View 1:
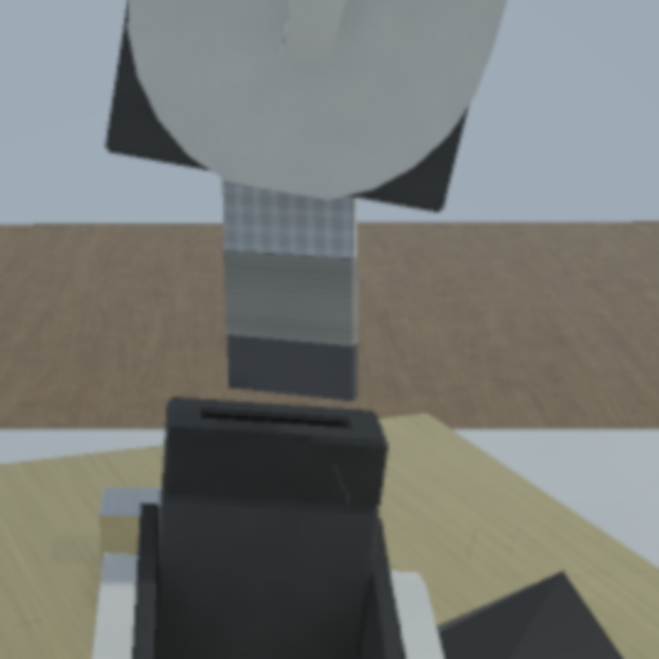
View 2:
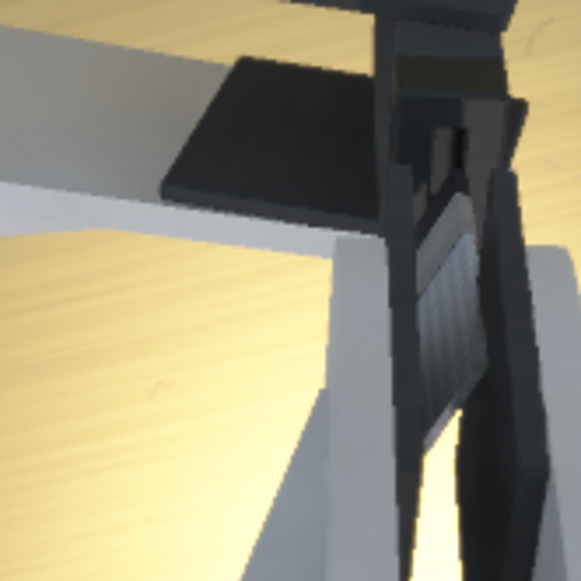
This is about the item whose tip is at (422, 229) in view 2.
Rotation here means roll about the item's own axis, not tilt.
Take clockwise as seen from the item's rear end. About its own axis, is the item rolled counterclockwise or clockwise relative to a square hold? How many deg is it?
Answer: 27 deg clockwise
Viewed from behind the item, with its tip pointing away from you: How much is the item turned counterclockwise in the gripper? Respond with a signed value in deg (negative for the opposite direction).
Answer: -27
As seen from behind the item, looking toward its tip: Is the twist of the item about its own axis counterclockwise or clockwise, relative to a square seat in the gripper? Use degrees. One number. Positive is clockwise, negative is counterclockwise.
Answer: +27
